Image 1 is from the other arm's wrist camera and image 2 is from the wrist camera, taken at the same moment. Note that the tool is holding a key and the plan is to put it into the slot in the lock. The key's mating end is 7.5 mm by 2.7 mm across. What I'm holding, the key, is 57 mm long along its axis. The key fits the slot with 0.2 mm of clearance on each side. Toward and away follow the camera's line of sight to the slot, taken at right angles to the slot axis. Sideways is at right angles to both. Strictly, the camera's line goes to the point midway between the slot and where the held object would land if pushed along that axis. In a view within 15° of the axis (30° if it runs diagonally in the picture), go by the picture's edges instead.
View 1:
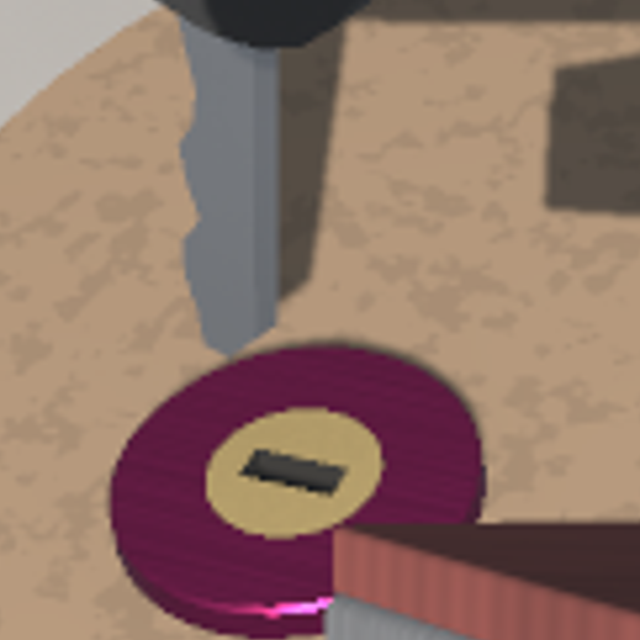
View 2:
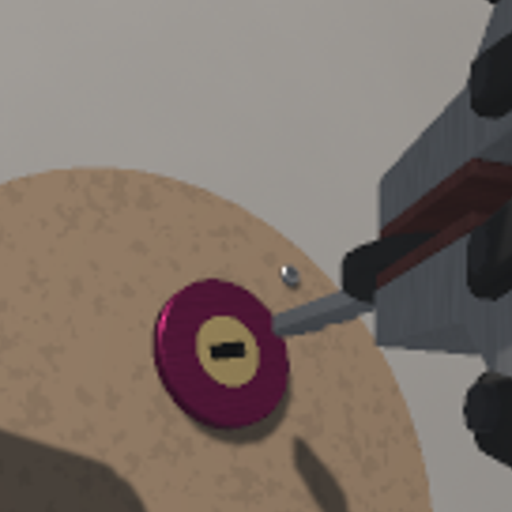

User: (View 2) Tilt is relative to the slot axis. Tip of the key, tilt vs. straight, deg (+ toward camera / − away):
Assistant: -8.1°
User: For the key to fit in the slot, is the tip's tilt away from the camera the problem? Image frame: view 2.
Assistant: Yes
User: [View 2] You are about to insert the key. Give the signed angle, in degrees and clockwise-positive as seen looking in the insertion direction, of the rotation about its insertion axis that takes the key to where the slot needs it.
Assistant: -13.4°
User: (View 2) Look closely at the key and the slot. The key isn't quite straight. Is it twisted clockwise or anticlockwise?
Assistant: clockwise
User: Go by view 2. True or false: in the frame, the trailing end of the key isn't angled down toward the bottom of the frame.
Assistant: False
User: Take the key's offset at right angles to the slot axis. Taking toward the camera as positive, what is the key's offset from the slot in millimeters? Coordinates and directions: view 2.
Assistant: -3.3 mm
